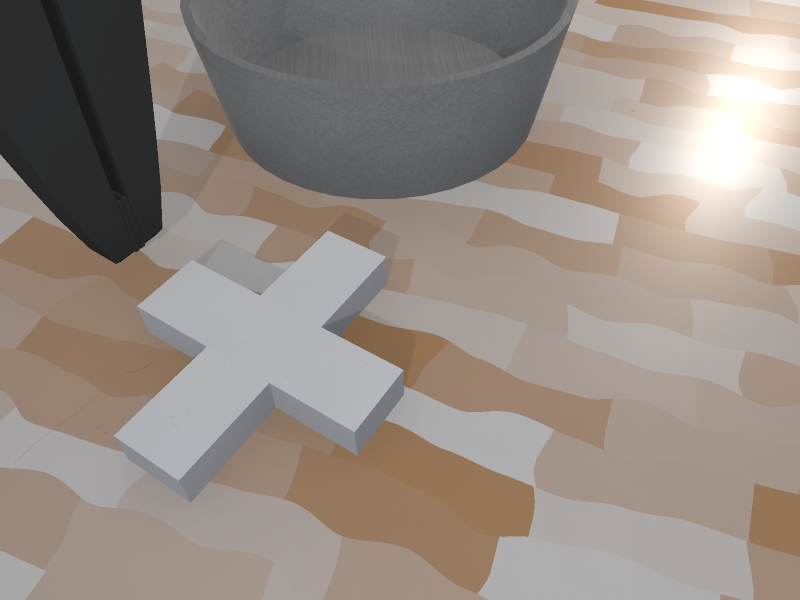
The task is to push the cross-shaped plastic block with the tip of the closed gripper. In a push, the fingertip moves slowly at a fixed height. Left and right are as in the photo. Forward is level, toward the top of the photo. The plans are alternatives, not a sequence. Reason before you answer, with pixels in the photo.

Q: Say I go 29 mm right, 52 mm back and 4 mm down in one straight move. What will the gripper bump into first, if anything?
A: Path of the gripper's tip: (128, 242) to (185, 377)
Height above the table: 8 mm to 4 mm
After 25 mm, a finger hits the cross-shaped plastic block at (184, 267).
Answer: The cross-shaped plastic block

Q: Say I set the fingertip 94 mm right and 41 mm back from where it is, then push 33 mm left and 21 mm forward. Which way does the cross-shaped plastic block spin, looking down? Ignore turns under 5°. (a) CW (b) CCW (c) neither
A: Center of mass: (267, 349)
Path: (410, 335) to (306, 283)
Looking along the push, its line passes 26 mm right of the center of mass.
Pushing on the right turns it counterclockwise.
Answer: b
